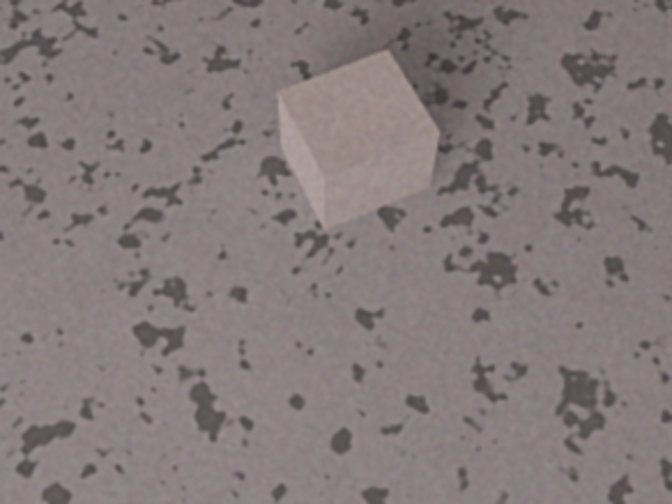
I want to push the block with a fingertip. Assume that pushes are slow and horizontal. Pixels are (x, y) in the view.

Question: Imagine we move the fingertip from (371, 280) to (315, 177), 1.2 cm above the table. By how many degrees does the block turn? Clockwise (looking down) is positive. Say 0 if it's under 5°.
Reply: 39
